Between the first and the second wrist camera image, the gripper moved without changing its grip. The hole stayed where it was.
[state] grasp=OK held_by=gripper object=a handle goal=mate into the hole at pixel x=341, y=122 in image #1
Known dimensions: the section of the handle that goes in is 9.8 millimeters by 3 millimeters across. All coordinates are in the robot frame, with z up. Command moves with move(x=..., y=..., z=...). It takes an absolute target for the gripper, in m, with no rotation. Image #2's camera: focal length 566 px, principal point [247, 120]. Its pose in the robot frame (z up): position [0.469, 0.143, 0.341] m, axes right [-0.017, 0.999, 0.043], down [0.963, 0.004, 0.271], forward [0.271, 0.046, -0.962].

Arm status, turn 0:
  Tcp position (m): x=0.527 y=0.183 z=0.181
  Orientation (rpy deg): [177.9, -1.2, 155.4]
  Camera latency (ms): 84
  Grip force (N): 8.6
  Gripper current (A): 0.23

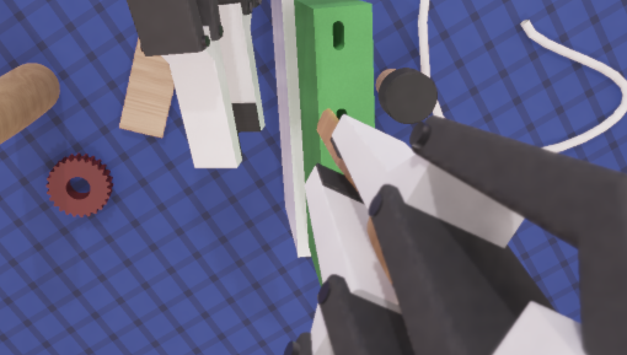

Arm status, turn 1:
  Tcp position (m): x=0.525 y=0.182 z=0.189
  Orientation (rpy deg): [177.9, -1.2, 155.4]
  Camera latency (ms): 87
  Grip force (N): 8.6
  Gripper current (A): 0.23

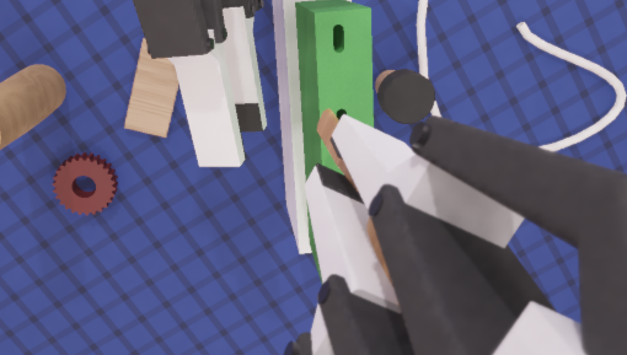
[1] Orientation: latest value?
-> [177.9, -1.2, 155.4]
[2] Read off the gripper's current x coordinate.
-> 0.525 m
